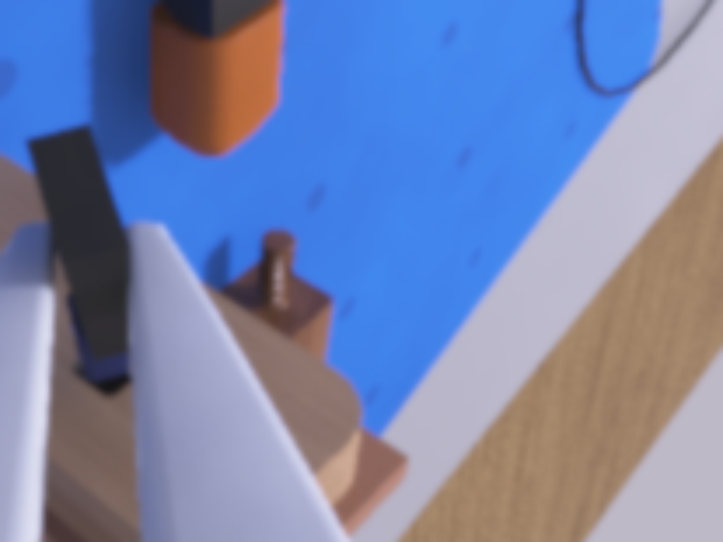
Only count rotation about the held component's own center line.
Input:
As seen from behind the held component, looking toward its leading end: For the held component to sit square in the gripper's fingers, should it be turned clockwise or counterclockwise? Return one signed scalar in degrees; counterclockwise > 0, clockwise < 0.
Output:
-13
